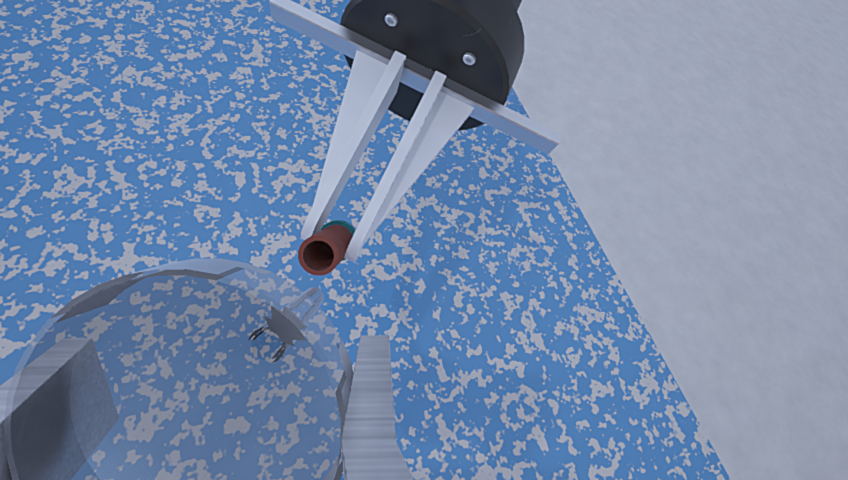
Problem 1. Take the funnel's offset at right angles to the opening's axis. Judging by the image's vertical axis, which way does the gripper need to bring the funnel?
Up

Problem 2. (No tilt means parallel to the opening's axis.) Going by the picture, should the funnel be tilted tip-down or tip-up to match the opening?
tip-up

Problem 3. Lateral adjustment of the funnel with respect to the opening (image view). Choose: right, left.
Left
